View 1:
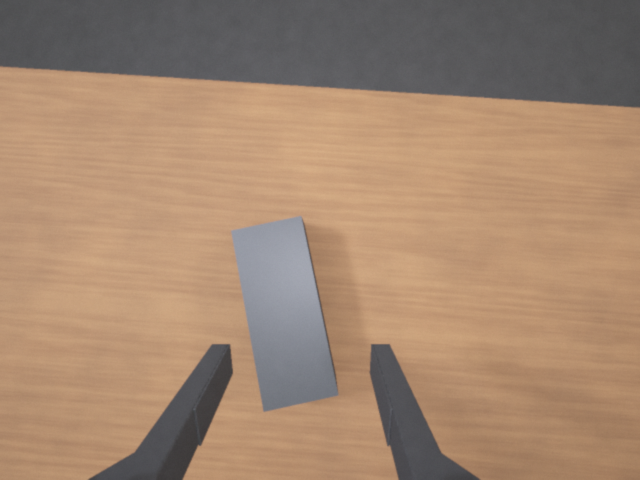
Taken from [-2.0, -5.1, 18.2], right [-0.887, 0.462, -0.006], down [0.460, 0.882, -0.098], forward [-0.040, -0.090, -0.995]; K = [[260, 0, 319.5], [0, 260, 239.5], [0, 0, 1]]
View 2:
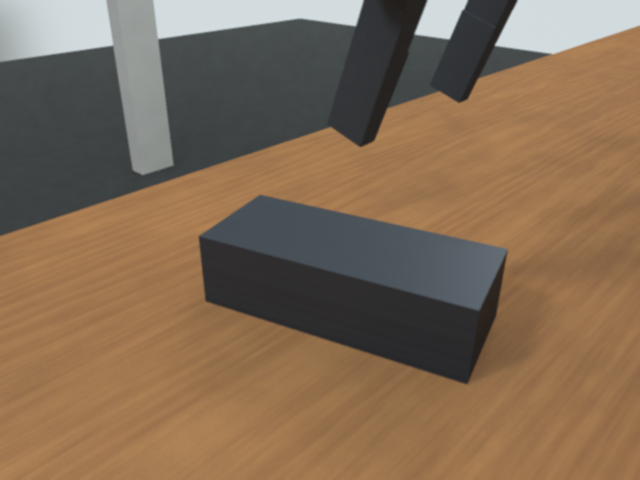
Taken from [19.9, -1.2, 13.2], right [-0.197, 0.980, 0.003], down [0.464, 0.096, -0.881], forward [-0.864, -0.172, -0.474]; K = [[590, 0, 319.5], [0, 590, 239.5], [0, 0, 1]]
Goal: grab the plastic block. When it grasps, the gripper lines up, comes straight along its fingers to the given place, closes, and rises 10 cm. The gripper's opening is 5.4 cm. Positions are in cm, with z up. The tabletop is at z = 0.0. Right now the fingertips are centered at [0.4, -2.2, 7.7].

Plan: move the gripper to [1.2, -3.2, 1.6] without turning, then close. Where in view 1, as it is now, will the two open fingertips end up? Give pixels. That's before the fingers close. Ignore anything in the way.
[246, 315] and [333, 315]

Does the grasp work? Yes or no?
Yes

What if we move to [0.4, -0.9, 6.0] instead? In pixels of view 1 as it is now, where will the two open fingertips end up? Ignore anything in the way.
[257, 372] and [377, 372]

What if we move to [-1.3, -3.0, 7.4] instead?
[264, 317] and [398, 317]

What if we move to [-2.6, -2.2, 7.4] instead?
[300, 320] and [433, 320]

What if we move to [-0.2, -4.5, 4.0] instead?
[246, 289] and [347, 289]
